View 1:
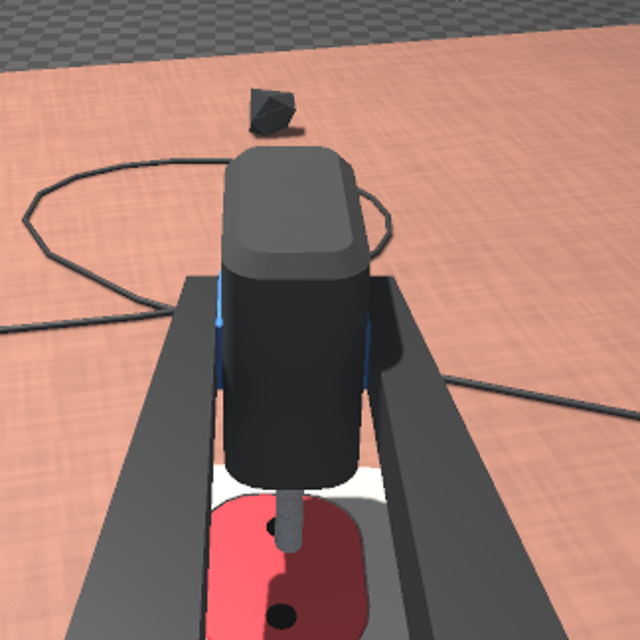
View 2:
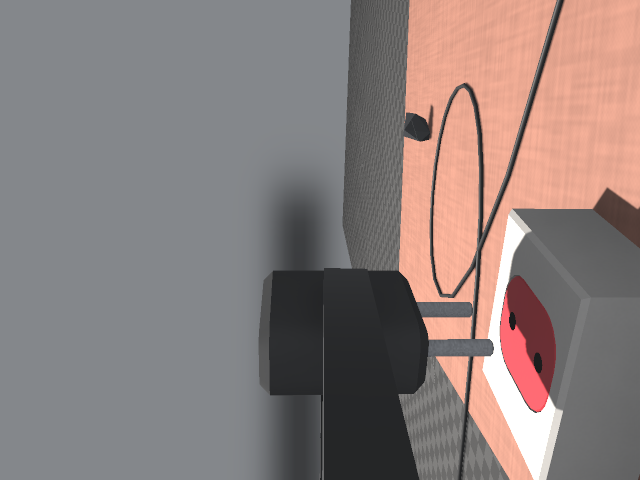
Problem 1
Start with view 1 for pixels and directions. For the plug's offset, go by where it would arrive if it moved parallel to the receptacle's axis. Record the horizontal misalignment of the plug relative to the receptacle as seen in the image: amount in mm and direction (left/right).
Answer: 1 mm right

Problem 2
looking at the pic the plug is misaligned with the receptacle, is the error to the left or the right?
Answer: to the right

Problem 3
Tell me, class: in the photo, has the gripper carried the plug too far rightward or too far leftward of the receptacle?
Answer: It has carried it too far rightward.

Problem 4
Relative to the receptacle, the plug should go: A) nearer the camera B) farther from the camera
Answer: A
